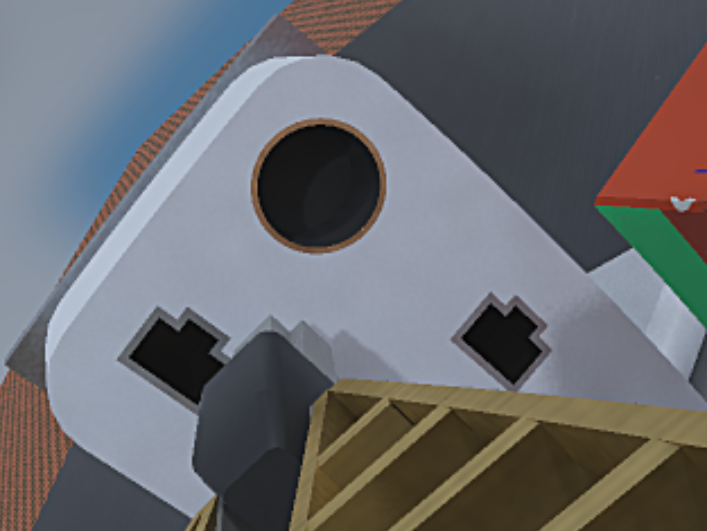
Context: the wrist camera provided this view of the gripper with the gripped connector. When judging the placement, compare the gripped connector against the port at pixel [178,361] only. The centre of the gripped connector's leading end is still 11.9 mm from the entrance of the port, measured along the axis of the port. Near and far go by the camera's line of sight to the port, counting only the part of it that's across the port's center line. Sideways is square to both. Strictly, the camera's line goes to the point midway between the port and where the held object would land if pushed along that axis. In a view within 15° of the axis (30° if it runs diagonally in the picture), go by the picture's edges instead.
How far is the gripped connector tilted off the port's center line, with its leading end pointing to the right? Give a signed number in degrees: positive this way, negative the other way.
12
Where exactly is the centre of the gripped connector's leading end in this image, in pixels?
x=285, y=362
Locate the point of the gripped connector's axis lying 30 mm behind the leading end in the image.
x=290, y=468
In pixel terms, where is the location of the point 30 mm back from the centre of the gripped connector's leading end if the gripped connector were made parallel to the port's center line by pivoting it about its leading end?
x=352, y=446
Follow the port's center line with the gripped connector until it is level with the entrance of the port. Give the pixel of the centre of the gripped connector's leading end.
x=266, y=337
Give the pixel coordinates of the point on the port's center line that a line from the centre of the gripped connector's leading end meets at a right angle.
x=190, y=388
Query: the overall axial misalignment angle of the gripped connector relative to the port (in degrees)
12°
